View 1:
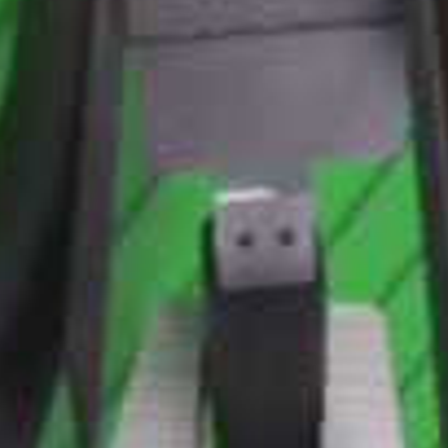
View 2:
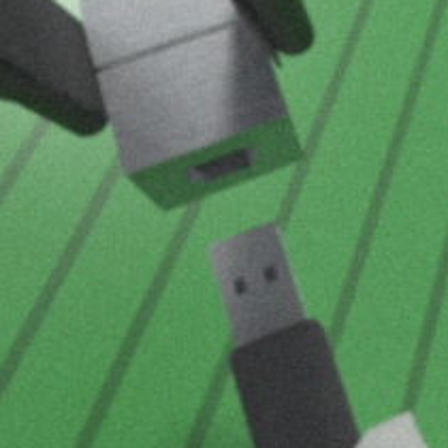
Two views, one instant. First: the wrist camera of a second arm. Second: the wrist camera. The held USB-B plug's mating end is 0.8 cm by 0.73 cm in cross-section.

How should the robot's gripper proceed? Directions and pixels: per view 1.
It's lined up and straight, so push it straight in.

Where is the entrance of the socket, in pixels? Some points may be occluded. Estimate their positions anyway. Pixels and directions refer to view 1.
[259, 76]

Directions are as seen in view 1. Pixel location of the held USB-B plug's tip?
[260, 159]

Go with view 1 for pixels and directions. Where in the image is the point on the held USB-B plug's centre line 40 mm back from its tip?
[267, 437]

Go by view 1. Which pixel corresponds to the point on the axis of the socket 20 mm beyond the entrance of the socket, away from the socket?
[263, 242]

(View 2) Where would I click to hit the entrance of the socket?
[223, 166]

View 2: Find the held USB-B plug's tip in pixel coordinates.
[245, 238]

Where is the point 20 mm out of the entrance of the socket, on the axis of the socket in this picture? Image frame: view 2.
[273, 326]

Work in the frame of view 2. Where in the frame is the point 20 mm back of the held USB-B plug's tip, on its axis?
[299, 410]

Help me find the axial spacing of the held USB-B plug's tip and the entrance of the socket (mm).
9.4 mm

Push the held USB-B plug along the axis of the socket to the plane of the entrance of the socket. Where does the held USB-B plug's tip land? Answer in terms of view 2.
[222, 166]

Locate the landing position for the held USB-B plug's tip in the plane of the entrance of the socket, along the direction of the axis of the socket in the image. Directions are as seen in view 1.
[258, 77]
